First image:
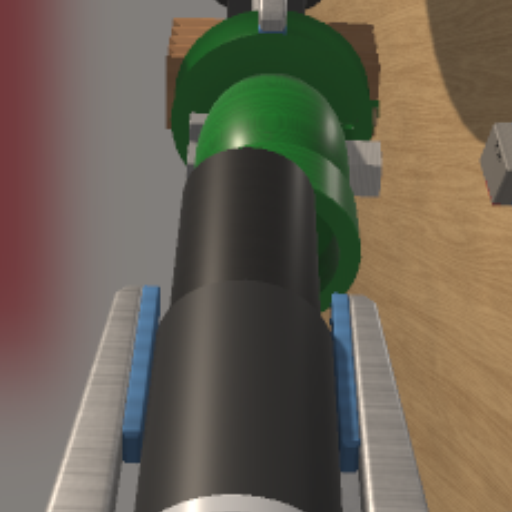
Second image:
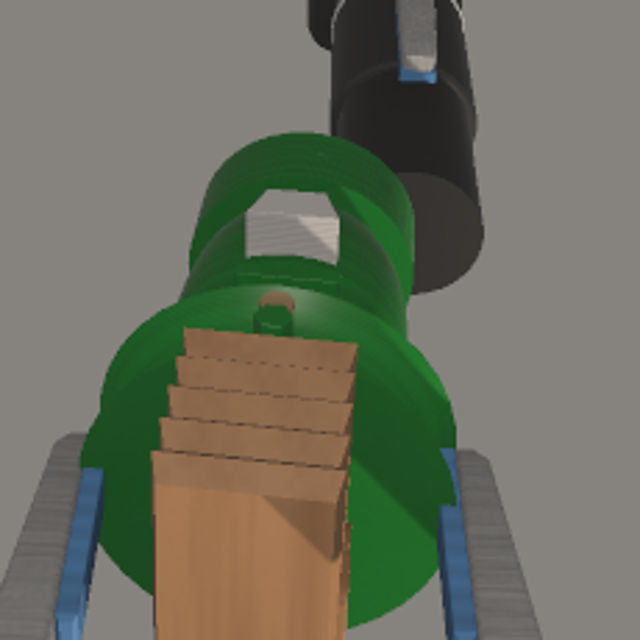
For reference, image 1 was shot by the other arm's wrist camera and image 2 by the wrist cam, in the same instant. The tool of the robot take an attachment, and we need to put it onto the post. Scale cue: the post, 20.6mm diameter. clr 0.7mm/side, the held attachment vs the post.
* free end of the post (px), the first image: [248, 202]
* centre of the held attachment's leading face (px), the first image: [271, 255]
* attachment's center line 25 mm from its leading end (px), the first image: [271, 169]
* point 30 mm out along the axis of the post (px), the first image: [251, 94]
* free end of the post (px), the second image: [409, 234]
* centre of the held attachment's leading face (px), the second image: [307, 223]
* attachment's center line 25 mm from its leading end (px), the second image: [289, 340]
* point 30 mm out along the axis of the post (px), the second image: [418, 376]
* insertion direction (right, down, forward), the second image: [0.06, -0.45, 0.89]
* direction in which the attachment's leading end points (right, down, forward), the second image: [0.12, -0.44, 0.89]
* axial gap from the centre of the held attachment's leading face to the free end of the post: 5 mm
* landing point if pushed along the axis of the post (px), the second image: [308, 204]
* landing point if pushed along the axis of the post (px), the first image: [271, 274]

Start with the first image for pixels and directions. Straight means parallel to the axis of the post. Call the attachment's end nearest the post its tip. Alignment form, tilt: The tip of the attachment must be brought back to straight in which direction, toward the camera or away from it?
The tip must be brought back 3° away from the camera.

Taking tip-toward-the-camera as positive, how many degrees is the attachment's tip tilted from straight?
3 degrees

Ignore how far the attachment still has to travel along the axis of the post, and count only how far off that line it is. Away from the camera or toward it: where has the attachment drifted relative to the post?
Away from it

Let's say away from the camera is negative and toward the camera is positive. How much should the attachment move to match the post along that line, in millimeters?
+14 mm

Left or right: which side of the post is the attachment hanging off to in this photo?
right

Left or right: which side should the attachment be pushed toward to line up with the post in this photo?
left

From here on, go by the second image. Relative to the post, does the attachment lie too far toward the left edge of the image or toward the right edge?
It lies too far toward the left edge.

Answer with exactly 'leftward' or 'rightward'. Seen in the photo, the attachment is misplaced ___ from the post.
leftward
